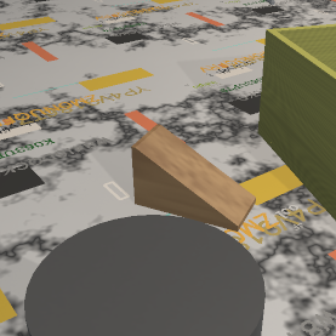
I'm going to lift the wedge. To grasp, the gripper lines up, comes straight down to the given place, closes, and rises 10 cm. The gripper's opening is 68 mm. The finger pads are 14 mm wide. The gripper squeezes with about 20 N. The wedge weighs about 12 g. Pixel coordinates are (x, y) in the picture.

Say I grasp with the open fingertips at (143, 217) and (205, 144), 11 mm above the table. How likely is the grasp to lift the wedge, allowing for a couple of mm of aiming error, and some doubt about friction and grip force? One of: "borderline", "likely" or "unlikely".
likely
